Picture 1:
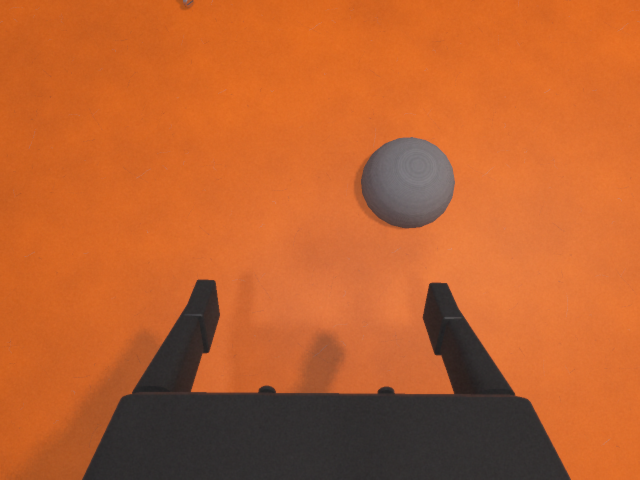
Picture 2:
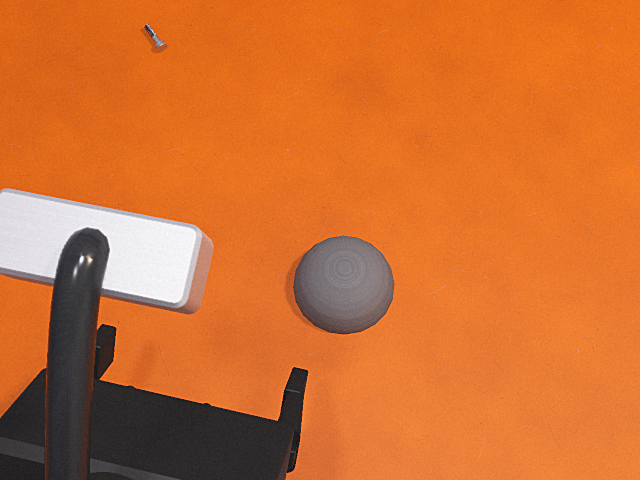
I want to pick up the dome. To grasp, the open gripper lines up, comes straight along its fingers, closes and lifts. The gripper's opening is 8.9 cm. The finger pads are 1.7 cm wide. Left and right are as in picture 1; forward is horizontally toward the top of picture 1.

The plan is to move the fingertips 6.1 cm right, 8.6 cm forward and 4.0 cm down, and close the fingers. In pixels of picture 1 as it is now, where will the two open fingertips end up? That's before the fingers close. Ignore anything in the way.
(347, 155) and (501, 158)

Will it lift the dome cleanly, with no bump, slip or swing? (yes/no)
no
